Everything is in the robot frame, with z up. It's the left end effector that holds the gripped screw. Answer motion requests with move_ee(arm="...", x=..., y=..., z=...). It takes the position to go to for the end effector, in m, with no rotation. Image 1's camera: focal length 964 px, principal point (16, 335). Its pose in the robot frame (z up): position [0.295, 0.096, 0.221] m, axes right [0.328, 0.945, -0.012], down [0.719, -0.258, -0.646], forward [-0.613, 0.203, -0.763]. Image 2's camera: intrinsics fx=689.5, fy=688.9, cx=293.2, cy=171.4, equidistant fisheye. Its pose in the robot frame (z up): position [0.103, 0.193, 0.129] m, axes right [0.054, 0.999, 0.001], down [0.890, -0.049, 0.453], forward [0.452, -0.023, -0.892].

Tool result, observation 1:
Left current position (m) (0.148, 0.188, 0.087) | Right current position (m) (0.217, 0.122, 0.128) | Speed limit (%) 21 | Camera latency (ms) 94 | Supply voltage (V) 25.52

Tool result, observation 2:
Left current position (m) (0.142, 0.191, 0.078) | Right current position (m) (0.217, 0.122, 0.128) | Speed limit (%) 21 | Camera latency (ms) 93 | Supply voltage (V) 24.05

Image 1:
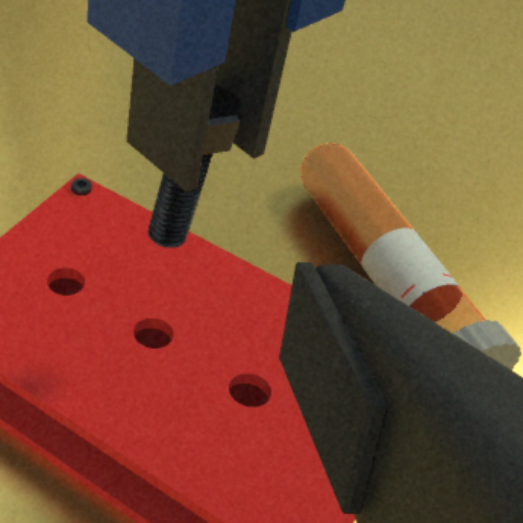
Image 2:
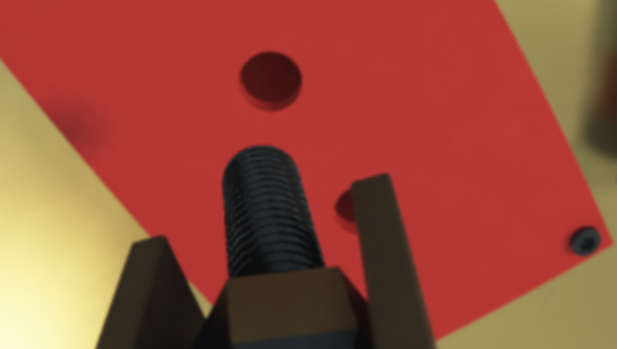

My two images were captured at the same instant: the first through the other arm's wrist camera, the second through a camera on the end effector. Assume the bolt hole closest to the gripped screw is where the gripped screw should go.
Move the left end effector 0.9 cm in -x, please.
move_ee(arm="left", x=0.133, y=0.191, z=0.078)
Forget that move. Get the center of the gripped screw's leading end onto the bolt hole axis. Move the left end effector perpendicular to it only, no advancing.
move_ee(arm="left", x=0.142, y=0.191, z=0.078)
